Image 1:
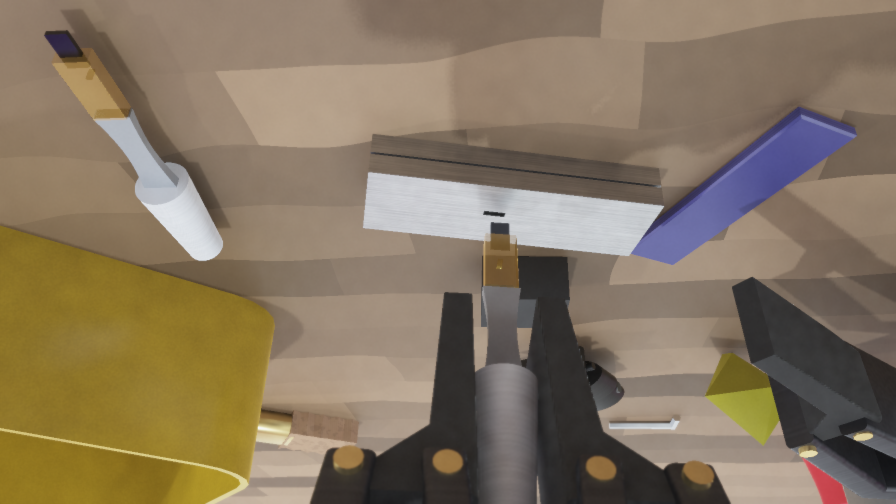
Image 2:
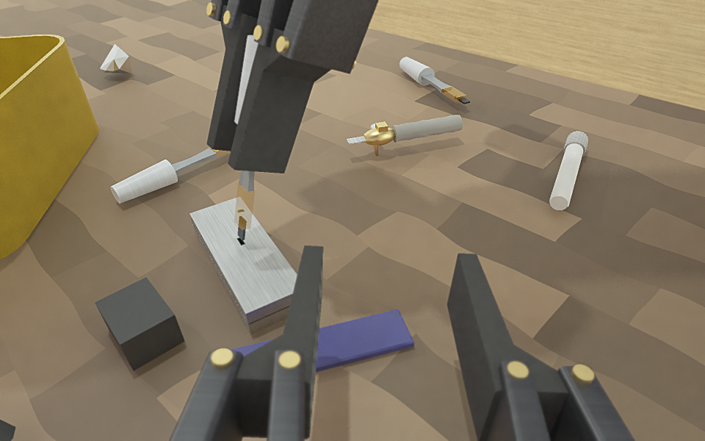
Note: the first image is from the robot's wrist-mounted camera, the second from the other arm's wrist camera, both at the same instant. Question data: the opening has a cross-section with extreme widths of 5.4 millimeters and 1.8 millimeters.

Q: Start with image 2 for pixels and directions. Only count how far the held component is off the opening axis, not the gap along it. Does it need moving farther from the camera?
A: Yes.
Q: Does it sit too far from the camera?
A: No.
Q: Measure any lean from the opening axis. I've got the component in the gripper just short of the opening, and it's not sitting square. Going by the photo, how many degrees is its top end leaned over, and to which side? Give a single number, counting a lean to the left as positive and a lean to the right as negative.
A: -16°
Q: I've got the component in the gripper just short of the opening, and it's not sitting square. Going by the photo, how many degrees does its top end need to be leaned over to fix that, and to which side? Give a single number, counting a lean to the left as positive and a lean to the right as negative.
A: 16°
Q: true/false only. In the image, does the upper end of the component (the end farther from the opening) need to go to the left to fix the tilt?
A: true
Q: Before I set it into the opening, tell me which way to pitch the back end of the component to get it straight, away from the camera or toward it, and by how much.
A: Toward the camera by 7°
